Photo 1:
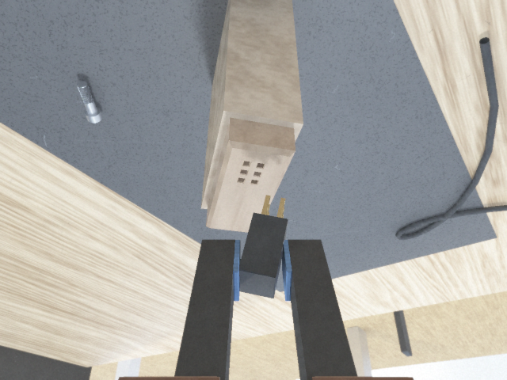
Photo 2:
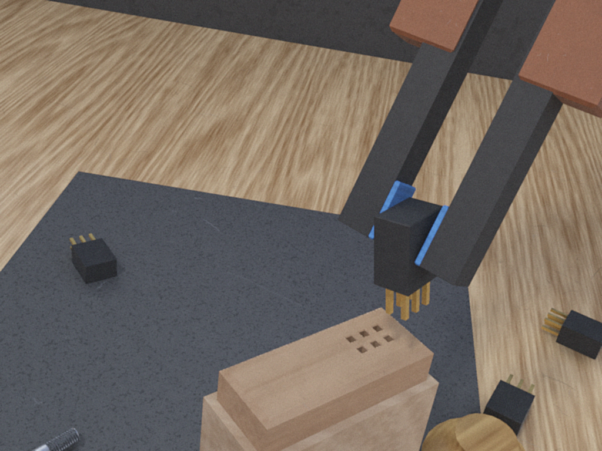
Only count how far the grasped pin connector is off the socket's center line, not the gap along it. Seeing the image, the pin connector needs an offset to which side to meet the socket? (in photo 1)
The left

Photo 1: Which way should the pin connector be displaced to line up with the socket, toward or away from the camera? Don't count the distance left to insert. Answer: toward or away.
away

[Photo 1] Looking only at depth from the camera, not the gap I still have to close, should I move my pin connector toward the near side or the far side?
Toward the far side.

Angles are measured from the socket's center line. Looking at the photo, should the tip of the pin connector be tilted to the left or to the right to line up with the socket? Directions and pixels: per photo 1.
To the left.

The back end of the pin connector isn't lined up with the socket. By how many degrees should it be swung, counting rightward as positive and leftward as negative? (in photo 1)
+12°

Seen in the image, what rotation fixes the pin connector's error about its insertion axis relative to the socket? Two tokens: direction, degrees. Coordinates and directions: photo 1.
clockwise 13
